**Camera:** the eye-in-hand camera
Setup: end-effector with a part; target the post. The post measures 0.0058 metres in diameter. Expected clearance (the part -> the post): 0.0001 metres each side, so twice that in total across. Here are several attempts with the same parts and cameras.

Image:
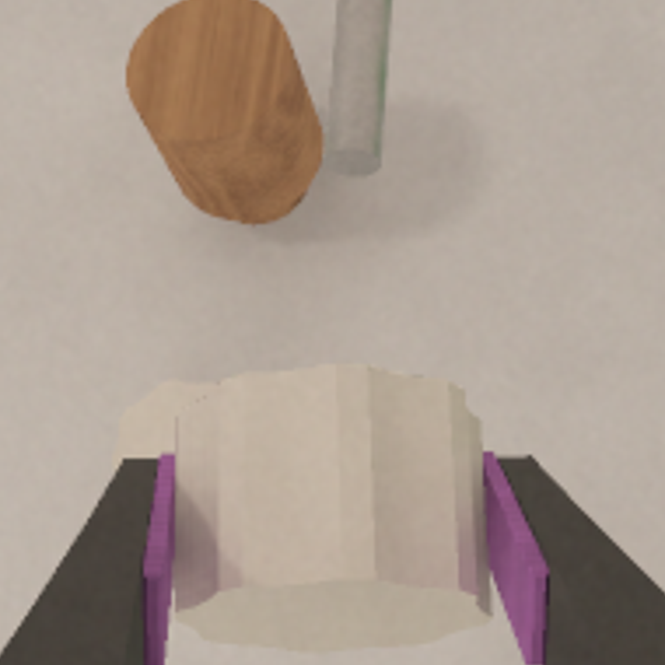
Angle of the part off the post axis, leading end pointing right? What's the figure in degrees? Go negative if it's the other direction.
-5.5
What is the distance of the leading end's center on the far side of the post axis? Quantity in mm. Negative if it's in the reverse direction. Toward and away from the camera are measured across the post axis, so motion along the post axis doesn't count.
-4.1
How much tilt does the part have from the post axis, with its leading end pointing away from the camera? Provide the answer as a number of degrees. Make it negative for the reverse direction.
0.5
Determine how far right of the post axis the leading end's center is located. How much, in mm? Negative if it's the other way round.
-0.5
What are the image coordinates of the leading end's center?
(328, 418)
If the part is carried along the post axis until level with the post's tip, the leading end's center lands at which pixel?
(349, 142)

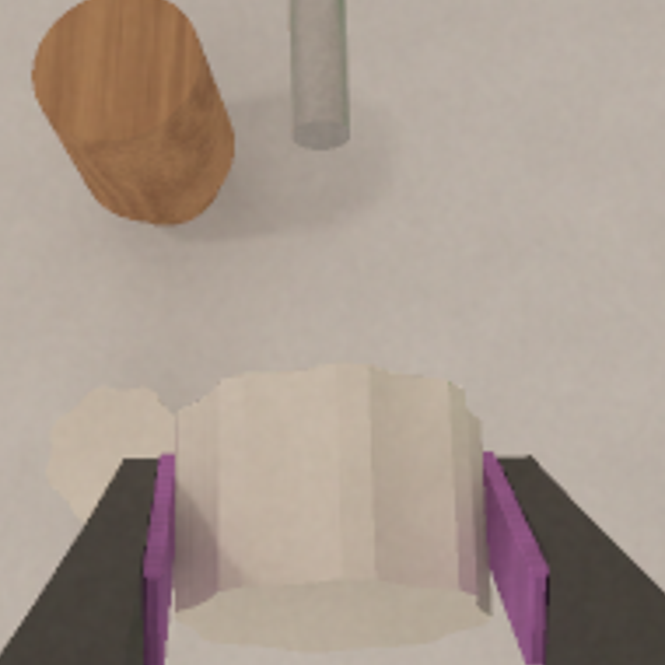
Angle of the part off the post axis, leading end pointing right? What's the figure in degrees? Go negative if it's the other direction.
0.0
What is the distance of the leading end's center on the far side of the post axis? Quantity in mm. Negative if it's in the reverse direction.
0.0
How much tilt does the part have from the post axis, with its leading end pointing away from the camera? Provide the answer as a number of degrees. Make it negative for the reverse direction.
0.0
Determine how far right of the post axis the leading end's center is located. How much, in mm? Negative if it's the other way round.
0.0
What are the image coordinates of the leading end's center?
(328, 418)
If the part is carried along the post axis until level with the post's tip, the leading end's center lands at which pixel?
(321, 135)
